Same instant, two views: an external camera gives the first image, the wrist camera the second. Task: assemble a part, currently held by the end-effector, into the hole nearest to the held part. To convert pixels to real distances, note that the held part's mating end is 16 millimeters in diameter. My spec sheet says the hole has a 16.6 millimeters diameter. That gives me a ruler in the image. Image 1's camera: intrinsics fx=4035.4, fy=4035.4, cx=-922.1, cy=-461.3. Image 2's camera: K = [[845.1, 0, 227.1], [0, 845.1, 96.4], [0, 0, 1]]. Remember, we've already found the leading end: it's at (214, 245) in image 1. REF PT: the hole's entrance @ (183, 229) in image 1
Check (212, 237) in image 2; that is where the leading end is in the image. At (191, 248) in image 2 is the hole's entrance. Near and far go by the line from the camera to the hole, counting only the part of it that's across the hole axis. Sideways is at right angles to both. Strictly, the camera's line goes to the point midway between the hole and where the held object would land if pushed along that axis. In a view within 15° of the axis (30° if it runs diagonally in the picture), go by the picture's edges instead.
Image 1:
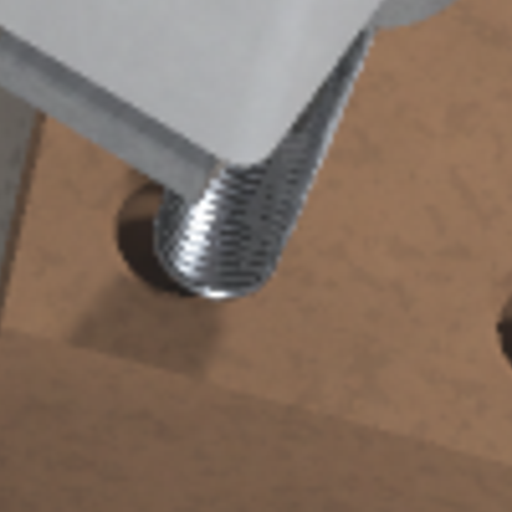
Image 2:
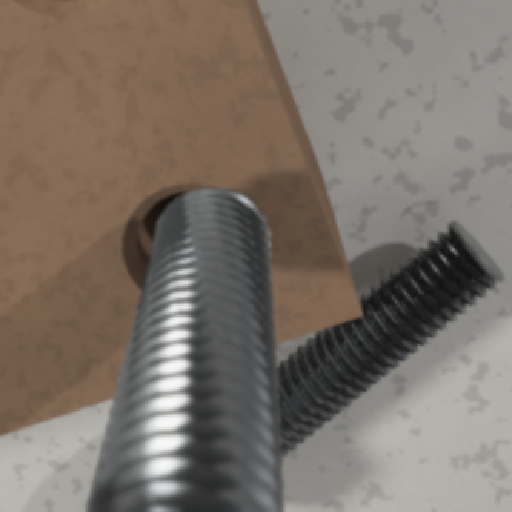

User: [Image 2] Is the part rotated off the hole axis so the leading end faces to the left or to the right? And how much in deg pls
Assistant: 1.5 degrees right

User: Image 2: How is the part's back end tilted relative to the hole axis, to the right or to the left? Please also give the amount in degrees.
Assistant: 1.5 degrees left

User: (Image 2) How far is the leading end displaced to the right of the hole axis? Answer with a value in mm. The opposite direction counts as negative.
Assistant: 3

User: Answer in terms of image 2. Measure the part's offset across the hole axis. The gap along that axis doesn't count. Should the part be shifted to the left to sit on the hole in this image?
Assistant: Yes

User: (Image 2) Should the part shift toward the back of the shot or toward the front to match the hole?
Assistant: Toward the back

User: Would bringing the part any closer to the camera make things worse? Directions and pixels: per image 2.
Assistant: Yes
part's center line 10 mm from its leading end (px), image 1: (229, 206)
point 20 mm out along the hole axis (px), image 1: (210, 154)
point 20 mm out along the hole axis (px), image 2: (185, 321)
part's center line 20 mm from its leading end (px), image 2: (205, 314)
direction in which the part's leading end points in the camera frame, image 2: [0.03, -0.28, 0.96]
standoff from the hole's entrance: 7 mm
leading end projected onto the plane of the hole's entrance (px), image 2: (213, 216)
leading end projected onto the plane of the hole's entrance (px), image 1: (205, 270)
